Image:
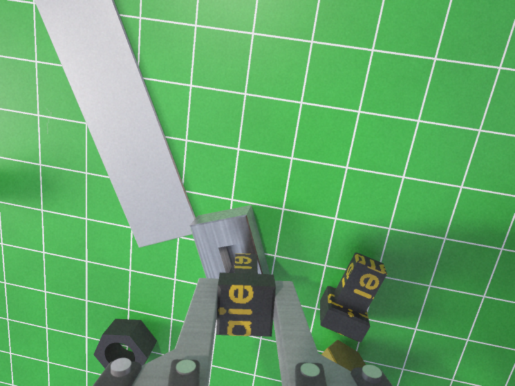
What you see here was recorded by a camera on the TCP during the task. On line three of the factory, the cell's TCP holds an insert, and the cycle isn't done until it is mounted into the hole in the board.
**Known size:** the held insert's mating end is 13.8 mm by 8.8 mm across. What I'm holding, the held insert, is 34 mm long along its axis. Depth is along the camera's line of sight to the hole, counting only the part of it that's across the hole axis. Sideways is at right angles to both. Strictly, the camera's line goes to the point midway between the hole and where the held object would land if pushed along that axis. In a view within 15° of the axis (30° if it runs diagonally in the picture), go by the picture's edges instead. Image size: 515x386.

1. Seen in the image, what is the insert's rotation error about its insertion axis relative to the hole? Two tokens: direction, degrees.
clockwise 18
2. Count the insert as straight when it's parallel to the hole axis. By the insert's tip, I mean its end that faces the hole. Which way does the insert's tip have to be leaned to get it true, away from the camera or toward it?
Toward
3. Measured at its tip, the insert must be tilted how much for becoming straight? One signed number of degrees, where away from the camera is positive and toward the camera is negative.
-6°
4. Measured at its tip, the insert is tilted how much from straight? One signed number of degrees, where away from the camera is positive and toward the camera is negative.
+6°
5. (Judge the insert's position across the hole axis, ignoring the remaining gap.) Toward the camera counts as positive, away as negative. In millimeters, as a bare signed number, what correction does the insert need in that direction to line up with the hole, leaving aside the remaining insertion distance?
-3.9
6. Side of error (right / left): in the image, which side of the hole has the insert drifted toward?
Right
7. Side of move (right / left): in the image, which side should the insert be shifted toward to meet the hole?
Left
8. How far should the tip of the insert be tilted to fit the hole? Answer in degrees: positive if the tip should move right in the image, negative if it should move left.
+9°
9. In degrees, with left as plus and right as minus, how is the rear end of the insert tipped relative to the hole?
-9°
